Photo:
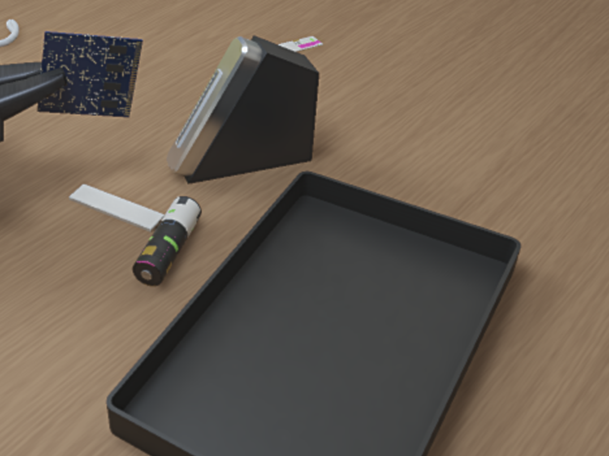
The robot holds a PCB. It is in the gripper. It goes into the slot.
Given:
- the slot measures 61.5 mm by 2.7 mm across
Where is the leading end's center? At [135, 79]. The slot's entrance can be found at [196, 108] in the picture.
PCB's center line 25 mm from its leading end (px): [99, 76]
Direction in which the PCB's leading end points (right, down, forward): [0.98, 0.04, 0.20]
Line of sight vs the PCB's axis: 79 deg
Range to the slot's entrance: 58.7 cm
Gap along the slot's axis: 52.1 mm
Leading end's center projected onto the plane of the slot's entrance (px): [200, 101]
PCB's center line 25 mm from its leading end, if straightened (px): [103, 68]
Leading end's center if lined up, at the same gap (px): [132, 87]

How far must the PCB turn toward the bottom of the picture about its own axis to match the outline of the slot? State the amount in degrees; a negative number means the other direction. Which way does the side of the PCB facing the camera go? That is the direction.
-2

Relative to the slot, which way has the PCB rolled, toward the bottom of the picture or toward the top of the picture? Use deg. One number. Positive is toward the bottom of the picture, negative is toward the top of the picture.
+2

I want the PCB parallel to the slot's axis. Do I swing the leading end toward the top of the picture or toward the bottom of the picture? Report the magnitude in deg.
14 deg down

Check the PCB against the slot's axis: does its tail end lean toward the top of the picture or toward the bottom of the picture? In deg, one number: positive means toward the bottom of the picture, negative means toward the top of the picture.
+14

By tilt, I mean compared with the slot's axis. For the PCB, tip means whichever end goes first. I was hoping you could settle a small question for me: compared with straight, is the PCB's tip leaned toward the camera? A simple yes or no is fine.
Yes
